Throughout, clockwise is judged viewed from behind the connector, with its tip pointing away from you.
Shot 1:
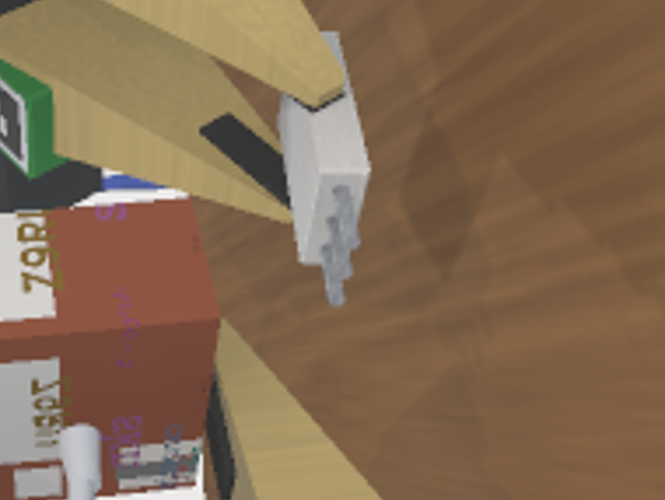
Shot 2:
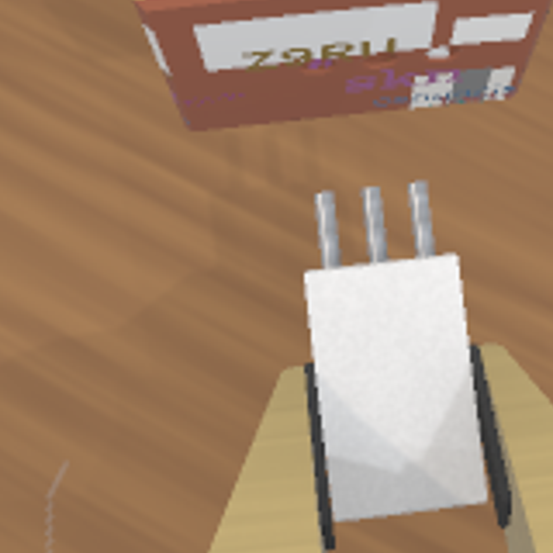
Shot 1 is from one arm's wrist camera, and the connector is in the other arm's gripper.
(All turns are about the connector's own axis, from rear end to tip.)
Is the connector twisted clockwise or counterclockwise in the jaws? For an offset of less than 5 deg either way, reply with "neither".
neither
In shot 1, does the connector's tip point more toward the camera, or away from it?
toward
